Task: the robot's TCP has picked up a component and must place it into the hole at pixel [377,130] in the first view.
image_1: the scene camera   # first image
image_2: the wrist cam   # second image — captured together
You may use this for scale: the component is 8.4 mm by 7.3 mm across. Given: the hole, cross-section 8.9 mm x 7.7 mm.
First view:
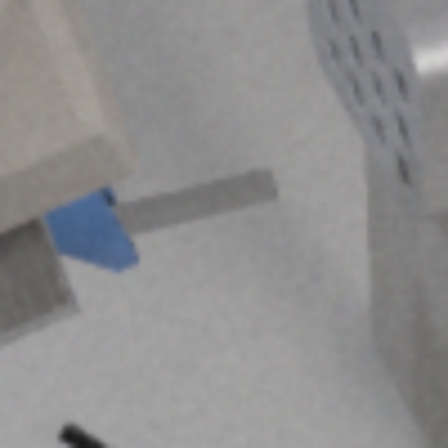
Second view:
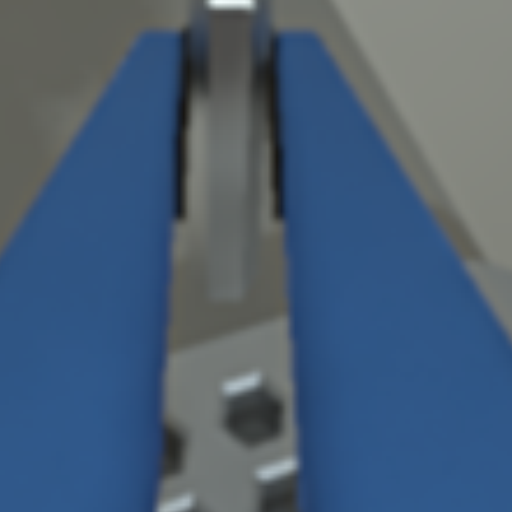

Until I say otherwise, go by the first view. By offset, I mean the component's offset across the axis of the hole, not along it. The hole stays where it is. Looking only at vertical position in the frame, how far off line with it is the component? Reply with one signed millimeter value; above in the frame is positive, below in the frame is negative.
-5 mm
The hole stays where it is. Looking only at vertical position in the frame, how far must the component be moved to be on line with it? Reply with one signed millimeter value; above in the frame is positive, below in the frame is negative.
+5 mm
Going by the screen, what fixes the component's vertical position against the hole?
Bring it higher
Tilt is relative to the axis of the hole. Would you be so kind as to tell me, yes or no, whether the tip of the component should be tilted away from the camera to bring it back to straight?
No
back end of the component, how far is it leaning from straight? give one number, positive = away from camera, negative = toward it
-2.3°
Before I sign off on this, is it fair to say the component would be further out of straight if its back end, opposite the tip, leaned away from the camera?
No
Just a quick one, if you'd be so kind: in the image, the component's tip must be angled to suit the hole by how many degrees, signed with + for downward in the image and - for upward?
-1.9°
